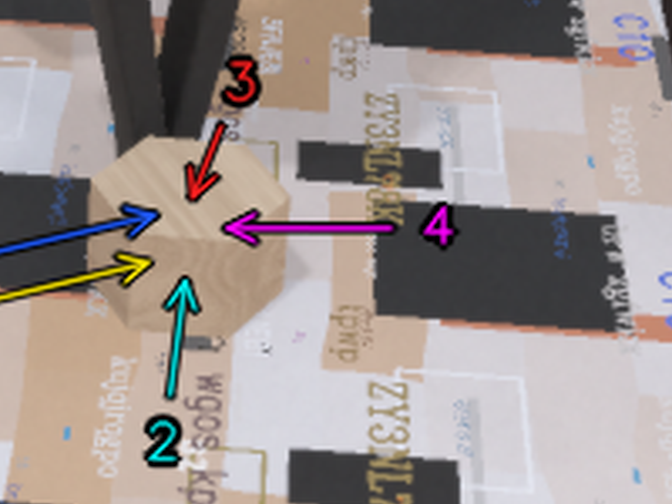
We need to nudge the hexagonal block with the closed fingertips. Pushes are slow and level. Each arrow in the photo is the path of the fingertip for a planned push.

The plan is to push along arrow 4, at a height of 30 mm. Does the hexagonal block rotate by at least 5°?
Yes
